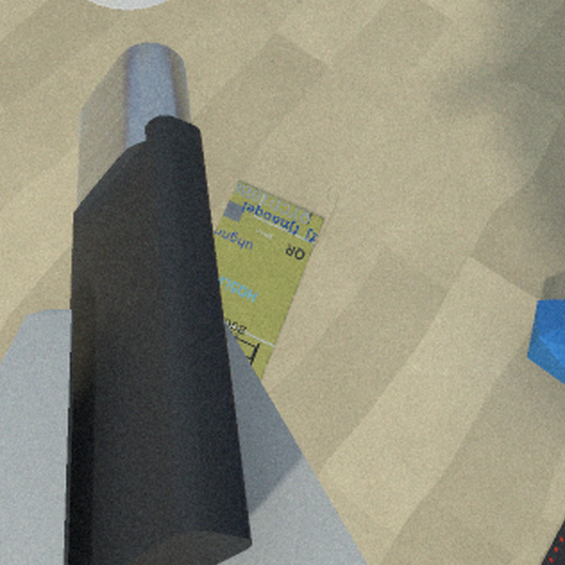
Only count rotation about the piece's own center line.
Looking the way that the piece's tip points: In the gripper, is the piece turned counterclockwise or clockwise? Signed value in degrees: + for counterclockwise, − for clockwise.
-31
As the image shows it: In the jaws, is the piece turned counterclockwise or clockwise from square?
Clockwise
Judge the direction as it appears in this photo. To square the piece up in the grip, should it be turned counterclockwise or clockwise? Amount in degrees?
31° counterclockwise
